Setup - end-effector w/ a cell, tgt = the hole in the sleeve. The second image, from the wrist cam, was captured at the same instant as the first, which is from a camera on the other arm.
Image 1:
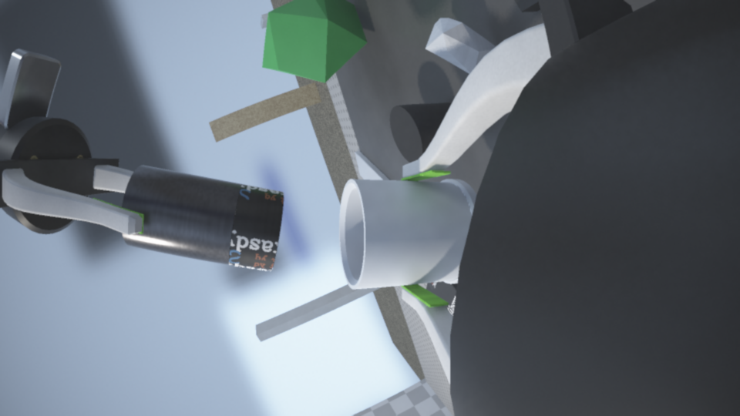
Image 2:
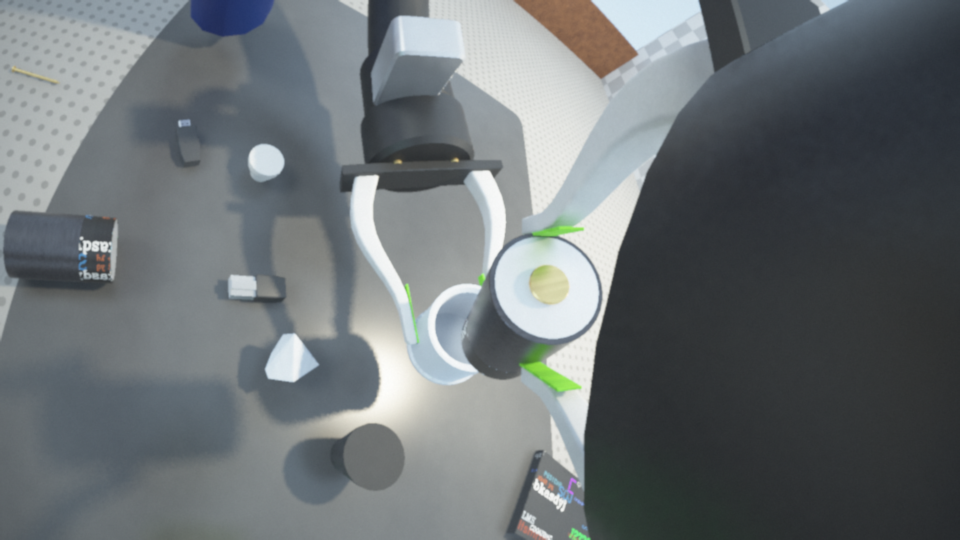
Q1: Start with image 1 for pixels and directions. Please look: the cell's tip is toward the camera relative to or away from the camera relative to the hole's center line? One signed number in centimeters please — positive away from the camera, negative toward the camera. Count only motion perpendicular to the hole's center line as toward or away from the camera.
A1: 1.2
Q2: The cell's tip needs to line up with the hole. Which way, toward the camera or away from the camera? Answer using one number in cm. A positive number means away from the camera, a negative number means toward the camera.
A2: -1.2
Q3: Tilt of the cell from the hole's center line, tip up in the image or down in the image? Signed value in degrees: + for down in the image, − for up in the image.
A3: 9.7
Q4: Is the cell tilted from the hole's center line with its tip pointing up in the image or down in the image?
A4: Down
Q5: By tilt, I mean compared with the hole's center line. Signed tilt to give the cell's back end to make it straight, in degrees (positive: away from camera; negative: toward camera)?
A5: +5.1°
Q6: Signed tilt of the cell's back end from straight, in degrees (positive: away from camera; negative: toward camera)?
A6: -5.1°
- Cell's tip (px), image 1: (276, 231)
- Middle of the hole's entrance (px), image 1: (350, 234)
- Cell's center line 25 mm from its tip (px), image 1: (217, 221)
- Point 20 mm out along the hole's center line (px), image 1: (298, 235)
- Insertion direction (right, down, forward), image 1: [0.96, 0.00, 0.29]
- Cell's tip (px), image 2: (501, 339)
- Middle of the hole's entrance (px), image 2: (472, 326)
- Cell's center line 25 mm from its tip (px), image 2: (516, 322)
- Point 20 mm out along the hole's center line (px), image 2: (487, 316)
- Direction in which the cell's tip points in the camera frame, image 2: [-0.16, 0.40, 0.90]
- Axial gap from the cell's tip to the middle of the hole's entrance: 2.8 cm
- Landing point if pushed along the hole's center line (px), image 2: (477, 352)
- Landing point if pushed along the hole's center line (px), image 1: (343, 230)
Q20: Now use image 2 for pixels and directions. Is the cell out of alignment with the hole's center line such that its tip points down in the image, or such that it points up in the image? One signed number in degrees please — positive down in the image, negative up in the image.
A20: 1.4
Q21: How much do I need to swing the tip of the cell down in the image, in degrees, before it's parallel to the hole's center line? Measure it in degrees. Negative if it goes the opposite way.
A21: -1.4
